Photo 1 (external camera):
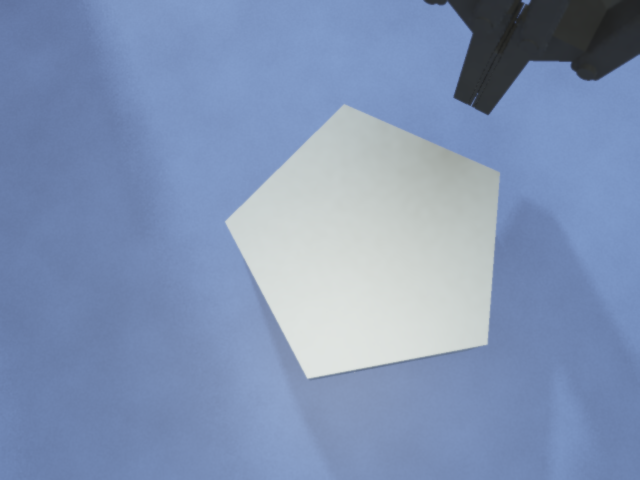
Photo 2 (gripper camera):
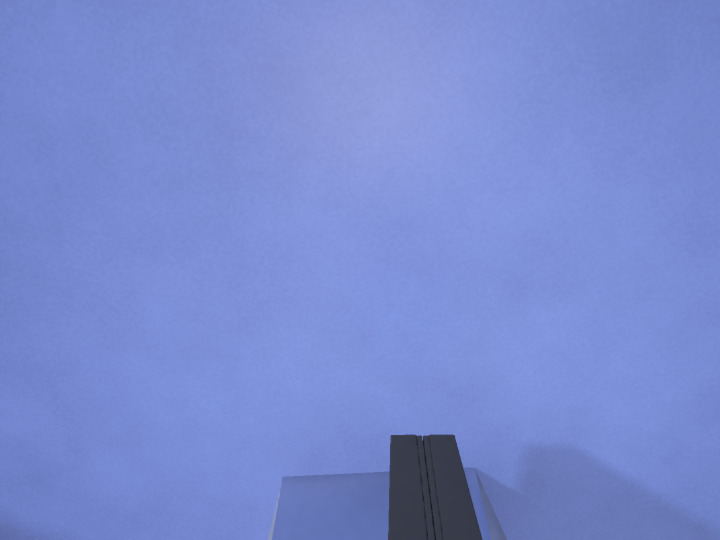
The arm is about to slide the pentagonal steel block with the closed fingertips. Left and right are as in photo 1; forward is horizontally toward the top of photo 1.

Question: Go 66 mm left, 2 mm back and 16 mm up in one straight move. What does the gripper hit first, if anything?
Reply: Nothing
